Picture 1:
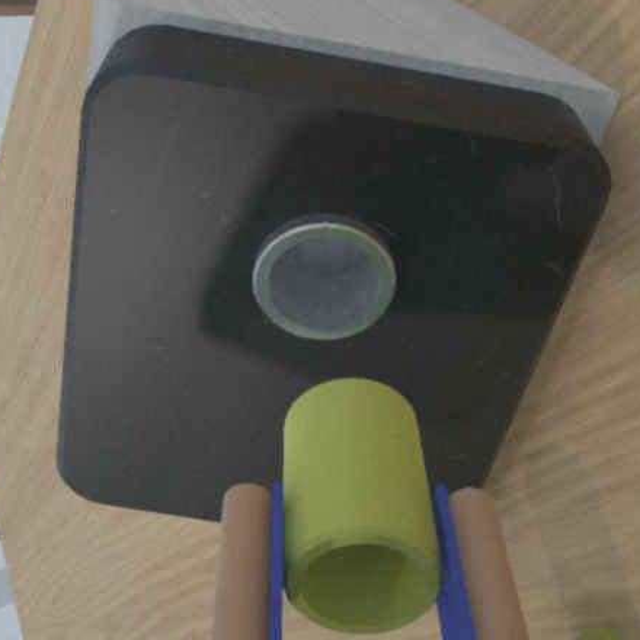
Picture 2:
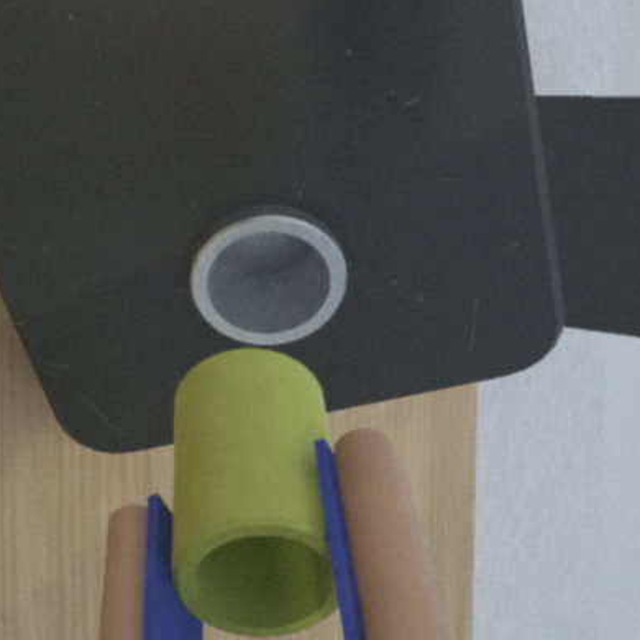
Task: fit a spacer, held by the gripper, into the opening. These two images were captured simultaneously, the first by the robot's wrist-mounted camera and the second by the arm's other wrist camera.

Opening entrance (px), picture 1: (323, 285)
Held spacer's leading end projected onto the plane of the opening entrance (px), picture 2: (236, 273)
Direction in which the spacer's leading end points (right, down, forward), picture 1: [0.03, -0.48, 0.87]
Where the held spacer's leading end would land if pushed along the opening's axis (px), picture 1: (343, 304)
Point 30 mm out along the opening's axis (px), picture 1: (326, 419)
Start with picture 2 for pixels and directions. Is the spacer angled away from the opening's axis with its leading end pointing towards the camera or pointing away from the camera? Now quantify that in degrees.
1.6° towards
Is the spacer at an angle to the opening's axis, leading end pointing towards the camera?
Yes
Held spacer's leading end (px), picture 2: (248, 406)
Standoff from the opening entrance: 27.9 mm
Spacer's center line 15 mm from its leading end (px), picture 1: (357, 518)
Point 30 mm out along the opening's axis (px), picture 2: (288, 431)
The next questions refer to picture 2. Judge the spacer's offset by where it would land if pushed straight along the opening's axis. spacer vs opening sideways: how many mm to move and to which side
4.4 mm, right
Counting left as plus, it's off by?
4.4 mm
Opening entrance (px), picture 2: (268, 284)
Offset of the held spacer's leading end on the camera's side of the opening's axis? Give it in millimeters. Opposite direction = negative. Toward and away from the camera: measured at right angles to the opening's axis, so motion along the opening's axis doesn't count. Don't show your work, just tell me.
+2.5
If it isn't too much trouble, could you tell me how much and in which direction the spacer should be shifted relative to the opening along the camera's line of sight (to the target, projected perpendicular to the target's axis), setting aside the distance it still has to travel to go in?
2.5 mm away from the camera
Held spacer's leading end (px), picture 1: (350, 429)
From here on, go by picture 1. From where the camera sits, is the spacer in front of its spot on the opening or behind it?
behind
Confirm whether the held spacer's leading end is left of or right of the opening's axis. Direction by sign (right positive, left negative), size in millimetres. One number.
+3.1
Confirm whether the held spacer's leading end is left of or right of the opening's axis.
Right
